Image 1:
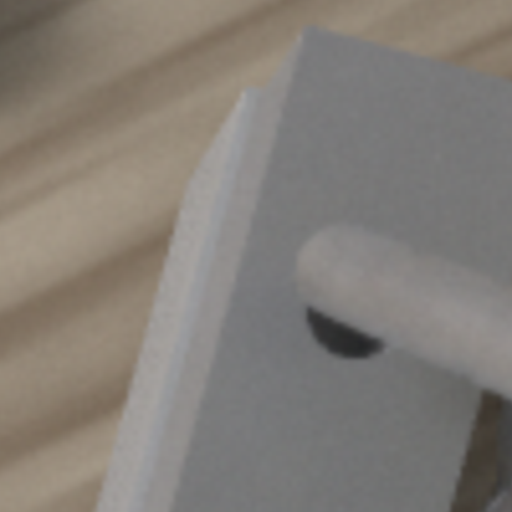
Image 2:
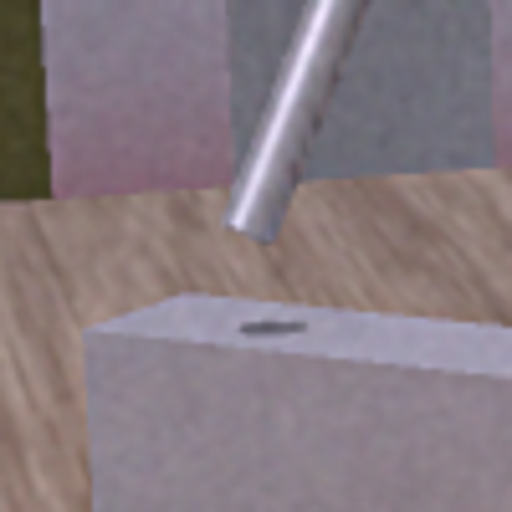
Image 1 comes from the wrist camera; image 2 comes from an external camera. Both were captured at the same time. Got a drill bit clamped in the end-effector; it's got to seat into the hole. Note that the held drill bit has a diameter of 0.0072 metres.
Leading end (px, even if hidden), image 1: [332, 267]
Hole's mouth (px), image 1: [356, 308]
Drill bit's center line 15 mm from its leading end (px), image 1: [428, 307]
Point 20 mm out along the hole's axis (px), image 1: [408, 271]
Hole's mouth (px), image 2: [273, 327]
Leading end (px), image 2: [245, 236]
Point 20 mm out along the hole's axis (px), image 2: [266, 167]
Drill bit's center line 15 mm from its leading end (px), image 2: [291, 120]
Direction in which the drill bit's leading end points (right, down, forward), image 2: [-0.38, 0.90, 0.23]
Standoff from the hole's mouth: 12.3 mm
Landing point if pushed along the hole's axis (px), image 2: [250, 335]
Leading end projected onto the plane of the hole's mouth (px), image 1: [305, 290]

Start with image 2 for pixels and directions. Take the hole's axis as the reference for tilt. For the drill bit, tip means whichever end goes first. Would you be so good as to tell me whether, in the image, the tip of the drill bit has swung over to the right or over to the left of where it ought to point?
It has swung 24.8° over to the left.

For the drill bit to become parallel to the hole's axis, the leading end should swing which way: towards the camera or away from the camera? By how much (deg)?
10.9 degrees away

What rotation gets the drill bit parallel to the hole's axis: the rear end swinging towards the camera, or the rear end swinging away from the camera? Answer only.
Towards

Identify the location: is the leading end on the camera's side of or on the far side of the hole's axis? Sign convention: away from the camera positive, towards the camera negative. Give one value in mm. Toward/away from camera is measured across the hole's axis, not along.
-3.5

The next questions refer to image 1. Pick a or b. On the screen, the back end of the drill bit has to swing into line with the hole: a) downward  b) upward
b

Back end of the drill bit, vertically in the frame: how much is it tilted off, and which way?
19.7°, down

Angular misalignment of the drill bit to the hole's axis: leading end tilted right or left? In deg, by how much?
17.6 degrees left

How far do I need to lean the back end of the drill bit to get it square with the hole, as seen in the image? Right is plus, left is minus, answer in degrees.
-17.6°

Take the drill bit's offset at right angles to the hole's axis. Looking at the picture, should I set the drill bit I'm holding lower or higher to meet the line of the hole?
lower

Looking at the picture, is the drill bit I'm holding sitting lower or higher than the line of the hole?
higher
